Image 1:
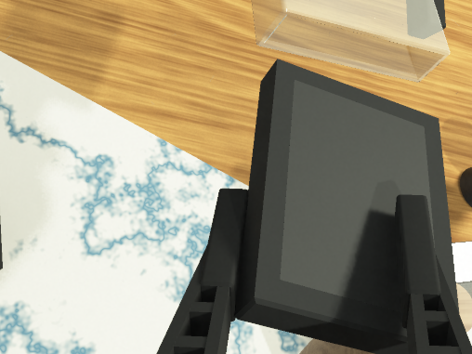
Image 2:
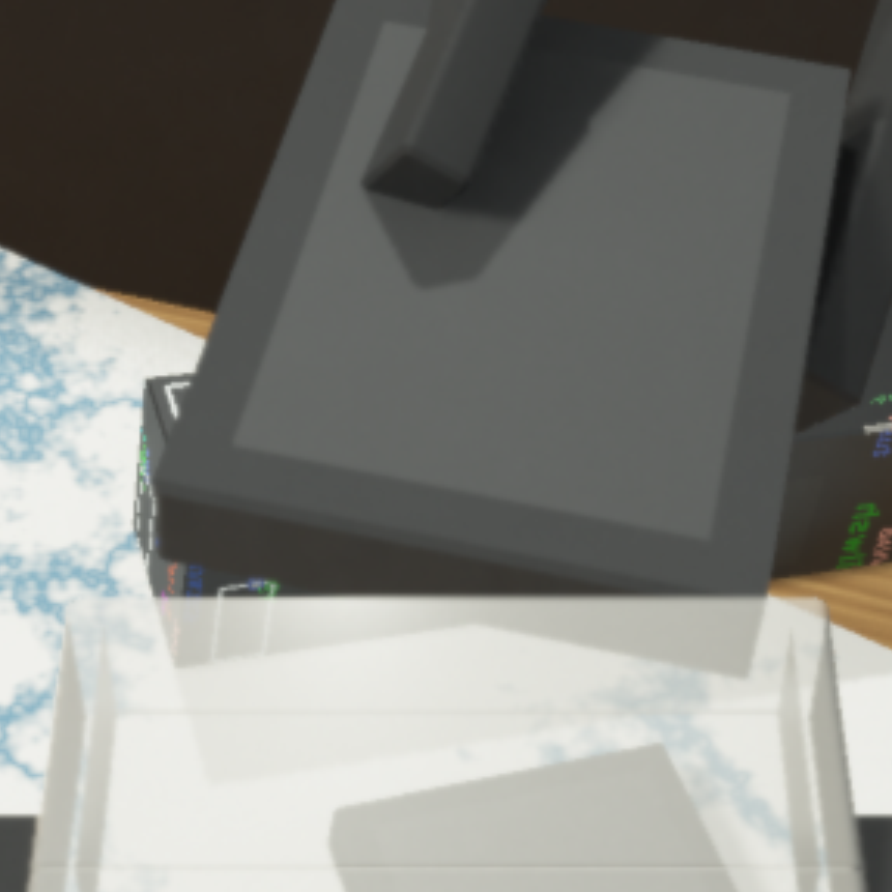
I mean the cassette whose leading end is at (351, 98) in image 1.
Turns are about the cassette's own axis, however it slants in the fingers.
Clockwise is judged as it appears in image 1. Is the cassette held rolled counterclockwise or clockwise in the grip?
Clockwise
